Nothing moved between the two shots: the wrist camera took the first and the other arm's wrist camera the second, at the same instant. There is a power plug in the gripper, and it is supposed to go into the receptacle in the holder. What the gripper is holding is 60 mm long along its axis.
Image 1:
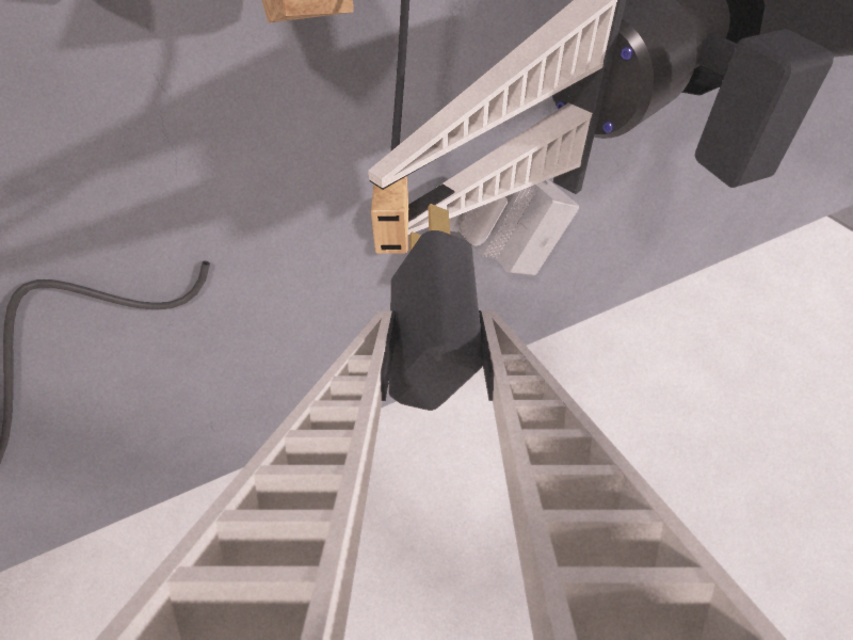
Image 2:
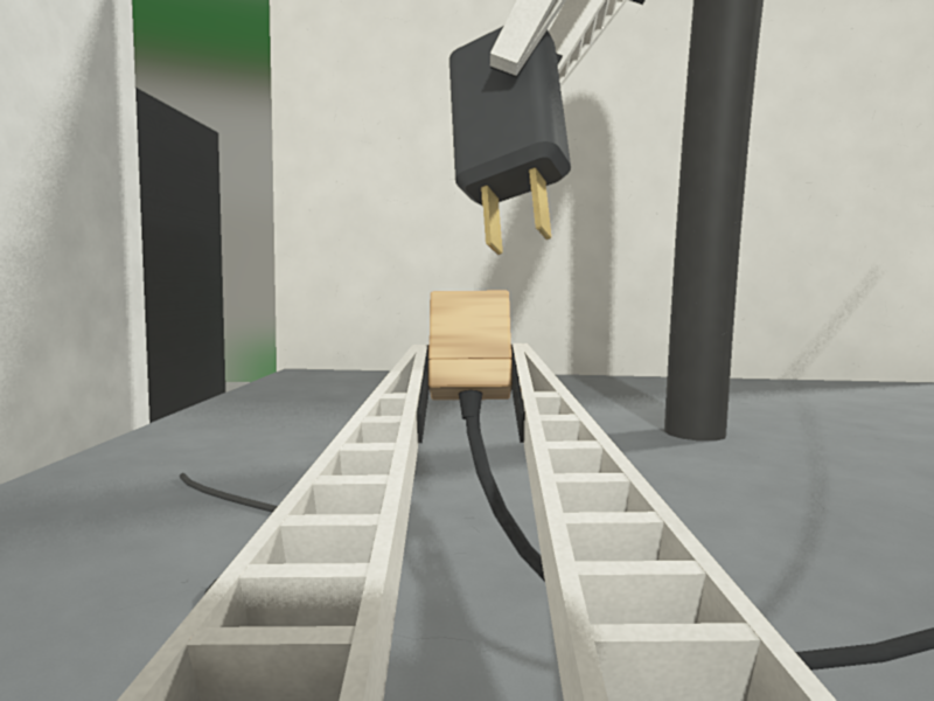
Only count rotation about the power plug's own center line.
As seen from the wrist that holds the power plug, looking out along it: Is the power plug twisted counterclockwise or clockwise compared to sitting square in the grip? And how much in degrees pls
Clockwise, 28 degrees
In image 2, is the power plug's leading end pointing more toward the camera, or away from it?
Toward
